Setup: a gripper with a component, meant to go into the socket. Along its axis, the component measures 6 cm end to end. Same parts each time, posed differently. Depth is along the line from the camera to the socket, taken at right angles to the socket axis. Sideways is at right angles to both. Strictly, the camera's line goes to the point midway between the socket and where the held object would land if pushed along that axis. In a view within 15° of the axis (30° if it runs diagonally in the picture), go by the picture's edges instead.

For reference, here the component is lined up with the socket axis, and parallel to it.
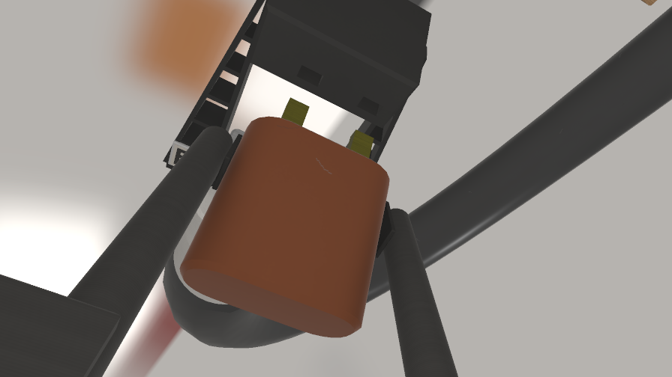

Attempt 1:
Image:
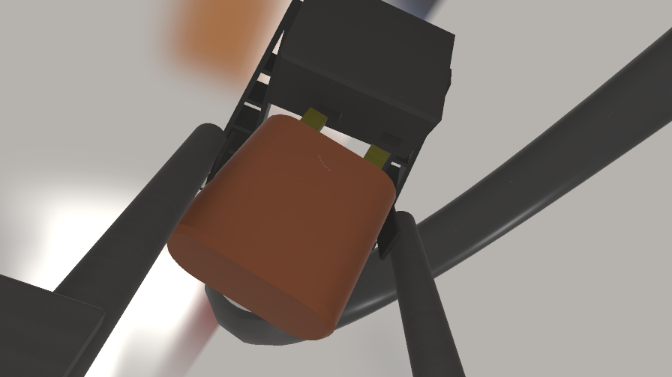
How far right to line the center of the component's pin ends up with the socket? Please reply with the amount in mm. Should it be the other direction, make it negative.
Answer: 3.2

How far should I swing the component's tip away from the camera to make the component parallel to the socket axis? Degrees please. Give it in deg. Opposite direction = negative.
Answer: -10

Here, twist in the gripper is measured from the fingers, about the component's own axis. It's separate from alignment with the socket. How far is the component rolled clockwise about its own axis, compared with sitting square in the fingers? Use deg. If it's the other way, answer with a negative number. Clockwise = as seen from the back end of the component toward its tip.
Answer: -6

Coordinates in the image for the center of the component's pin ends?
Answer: (348, 133)

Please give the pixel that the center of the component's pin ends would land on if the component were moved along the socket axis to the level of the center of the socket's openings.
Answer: (351, 123)

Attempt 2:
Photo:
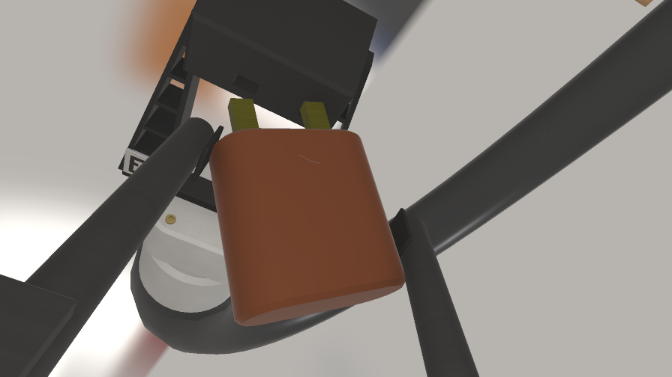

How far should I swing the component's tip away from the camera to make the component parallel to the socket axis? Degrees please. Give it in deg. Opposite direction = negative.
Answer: 1

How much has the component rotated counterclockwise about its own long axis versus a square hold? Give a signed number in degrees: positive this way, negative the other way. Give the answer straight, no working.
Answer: 0

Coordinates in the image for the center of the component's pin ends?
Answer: (276, 103)

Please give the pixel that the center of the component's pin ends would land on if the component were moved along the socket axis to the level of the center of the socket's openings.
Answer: (283, 87)

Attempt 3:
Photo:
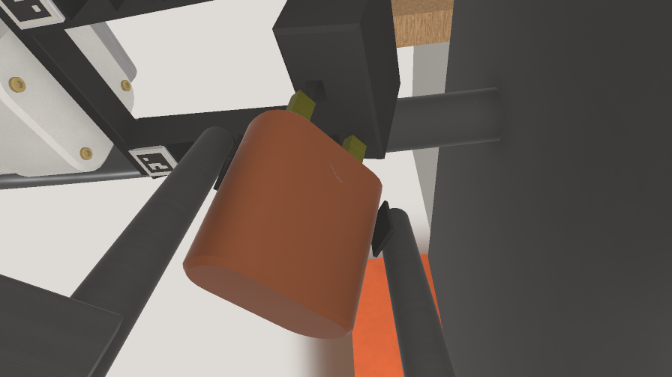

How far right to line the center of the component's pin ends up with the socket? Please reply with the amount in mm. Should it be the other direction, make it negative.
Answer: -1.8

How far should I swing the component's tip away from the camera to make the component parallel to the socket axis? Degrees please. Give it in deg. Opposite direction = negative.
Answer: 0

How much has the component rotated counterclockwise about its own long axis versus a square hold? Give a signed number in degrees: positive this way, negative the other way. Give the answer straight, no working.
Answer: -19

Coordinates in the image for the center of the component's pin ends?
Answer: (331, 120)

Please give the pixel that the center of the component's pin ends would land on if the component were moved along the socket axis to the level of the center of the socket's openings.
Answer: (331, 118)

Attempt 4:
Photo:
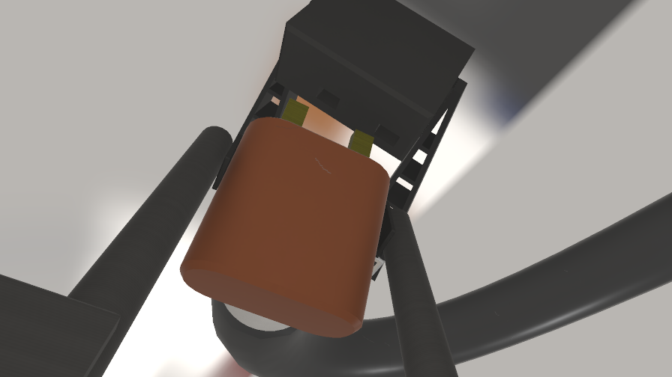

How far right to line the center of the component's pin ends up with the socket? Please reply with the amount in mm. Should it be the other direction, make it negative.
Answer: 5.4

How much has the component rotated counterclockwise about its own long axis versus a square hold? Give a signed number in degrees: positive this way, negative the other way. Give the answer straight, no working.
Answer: 1

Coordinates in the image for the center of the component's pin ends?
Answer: (330, 120)

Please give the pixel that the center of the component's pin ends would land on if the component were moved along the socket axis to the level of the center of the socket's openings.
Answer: (341, 108)

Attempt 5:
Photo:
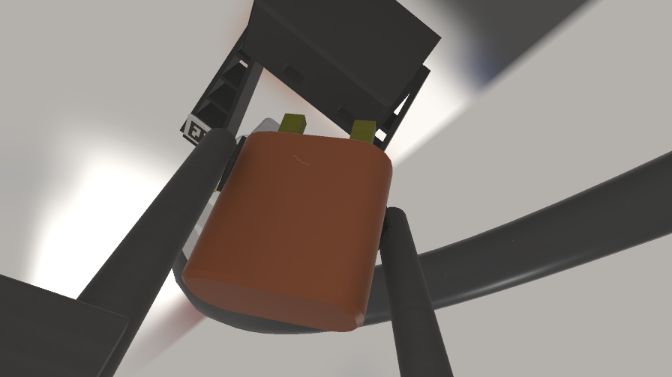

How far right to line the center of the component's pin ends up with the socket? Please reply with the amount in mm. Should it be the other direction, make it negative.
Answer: -7.5

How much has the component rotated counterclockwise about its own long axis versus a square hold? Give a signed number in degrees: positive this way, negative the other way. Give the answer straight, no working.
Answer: 30

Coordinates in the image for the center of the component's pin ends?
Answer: (330, 120)

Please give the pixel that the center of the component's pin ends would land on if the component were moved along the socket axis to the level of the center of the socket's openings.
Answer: (342, 105)
